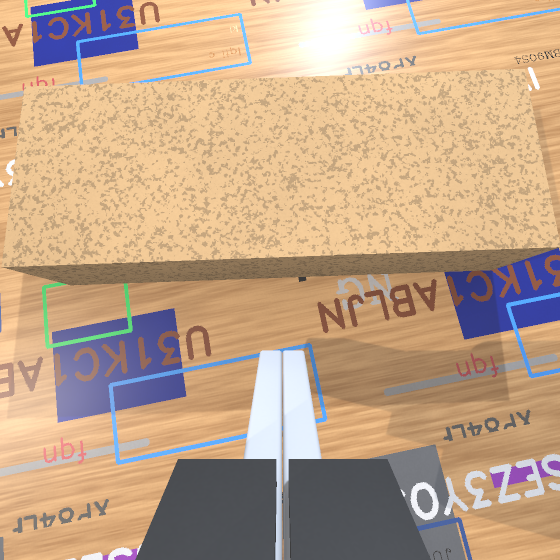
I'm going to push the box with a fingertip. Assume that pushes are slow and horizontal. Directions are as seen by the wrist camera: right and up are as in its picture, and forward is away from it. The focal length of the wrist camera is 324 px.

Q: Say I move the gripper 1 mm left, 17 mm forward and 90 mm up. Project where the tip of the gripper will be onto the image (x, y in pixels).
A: (278, 157)

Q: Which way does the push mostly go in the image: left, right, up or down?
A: up

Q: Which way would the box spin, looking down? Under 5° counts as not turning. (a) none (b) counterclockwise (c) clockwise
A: a

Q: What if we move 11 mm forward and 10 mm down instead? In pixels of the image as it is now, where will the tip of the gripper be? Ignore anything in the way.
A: (282, 393)

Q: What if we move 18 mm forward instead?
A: (281, 364)

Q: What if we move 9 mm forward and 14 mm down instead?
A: (282, 404)
